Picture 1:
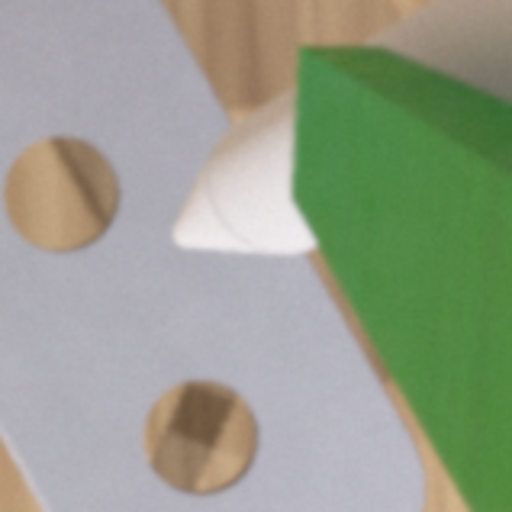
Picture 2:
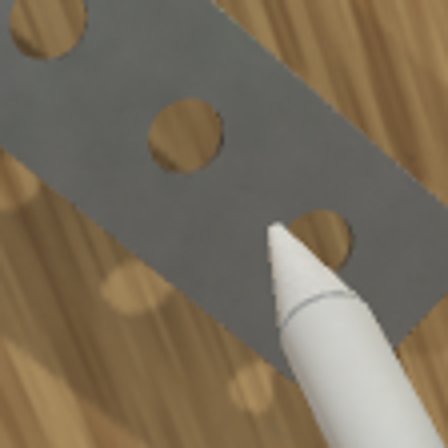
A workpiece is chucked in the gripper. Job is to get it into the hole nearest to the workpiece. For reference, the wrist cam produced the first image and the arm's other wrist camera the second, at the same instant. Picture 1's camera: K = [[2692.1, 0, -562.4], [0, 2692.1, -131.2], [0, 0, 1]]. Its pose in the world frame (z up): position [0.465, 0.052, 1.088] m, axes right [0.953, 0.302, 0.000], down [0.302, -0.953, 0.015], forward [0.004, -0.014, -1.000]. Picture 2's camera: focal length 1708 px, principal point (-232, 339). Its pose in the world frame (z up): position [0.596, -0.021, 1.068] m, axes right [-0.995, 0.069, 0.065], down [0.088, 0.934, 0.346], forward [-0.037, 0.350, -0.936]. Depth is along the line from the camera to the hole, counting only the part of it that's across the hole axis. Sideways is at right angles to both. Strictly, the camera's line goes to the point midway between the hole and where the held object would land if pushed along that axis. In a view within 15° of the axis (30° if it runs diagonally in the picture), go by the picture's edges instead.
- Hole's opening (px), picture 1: (61, 194)
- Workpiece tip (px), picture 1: (185, 233)
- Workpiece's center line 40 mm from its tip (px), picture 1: (418, 105)
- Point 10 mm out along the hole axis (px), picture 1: (88, 210)
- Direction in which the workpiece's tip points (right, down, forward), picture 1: [-0.10, 0.33, 0.94]
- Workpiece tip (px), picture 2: (275, 230)
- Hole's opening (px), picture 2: (186, 137)
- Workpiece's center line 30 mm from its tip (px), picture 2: (367, 410)
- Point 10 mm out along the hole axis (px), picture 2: (209, 155)
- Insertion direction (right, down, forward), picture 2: [-0.07, -0.35, 0.94]
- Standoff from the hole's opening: 36.2 mm
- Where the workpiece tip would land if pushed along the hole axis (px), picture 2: (183, 153)
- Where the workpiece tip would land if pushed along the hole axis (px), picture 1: (73, 172)
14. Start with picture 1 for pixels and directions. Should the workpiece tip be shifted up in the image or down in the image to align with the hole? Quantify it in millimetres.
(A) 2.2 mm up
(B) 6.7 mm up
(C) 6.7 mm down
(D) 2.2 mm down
D
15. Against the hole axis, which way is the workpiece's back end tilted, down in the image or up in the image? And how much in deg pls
Up, 20°
